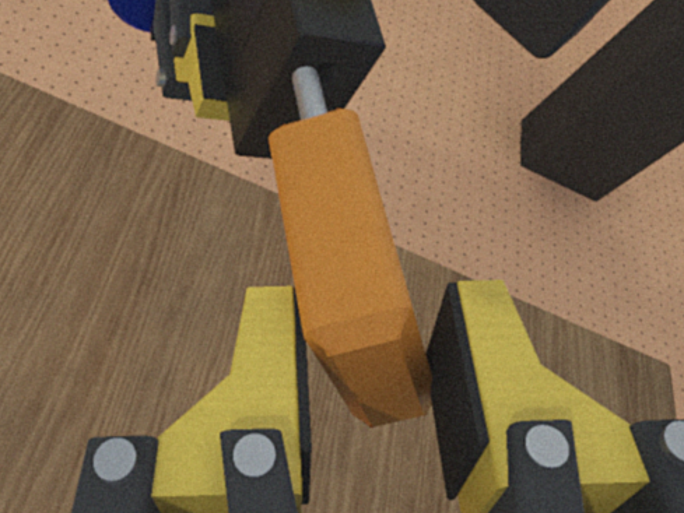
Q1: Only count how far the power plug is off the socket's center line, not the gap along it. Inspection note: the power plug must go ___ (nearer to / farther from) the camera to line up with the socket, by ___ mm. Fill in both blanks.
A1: Farther from, 3 mm

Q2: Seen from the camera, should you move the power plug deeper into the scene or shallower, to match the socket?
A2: Deeper

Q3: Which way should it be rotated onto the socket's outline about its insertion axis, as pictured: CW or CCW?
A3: CW

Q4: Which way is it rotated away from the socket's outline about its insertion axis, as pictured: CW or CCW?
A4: CCW

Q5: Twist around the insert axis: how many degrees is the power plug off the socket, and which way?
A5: 36°, counterclockwise

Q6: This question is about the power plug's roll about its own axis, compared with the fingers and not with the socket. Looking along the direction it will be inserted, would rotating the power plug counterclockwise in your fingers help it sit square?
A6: No

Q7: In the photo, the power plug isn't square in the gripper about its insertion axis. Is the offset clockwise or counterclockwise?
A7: Counterclockwise

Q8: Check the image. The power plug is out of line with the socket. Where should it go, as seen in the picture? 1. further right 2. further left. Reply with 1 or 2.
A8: 2

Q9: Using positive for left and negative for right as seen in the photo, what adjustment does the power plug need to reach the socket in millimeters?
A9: +2 mm

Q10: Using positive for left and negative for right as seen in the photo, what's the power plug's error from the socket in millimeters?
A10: -2 mm

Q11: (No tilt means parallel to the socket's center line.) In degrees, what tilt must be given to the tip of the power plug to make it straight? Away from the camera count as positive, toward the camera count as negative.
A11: -5°

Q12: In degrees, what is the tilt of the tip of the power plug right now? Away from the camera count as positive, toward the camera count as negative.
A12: +5°
